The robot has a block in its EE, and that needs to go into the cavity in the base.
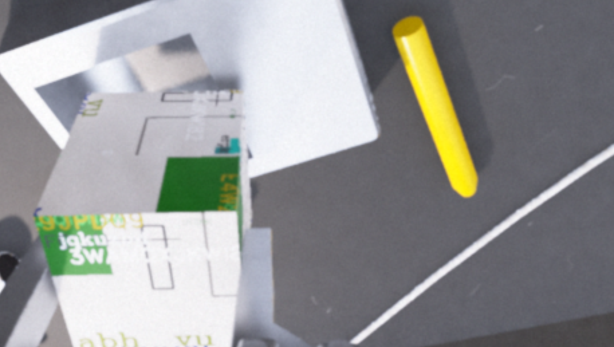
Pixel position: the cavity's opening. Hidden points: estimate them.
(150, 125)
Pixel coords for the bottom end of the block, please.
(175, 158)
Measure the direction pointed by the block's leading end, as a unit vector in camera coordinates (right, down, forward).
[-0.04, -0.64, 0.77]
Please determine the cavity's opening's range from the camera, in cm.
19.5 cm
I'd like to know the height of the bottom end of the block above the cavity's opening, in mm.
5.8 mm
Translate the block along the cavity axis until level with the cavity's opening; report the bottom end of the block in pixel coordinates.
(175, 144)
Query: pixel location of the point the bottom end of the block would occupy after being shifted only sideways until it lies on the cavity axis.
(149, 139)
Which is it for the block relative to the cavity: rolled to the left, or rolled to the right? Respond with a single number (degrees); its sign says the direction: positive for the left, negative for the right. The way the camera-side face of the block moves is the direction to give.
-19
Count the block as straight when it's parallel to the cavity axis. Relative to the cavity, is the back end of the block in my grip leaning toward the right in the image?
No
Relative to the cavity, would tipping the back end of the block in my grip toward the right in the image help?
Yes
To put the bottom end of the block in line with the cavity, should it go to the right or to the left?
Left
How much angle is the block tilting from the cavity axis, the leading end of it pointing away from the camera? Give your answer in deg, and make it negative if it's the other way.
9
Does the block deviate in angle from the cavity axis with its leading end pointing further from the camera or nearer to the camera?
Further
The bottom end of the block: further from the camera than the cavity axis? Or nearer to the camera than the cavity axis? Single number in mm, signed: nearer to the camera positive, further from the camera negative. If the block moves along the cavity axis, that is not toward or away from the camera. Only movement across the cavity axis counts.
-5.9
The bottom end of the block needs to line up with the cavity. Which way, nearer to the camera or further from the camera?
Nearer
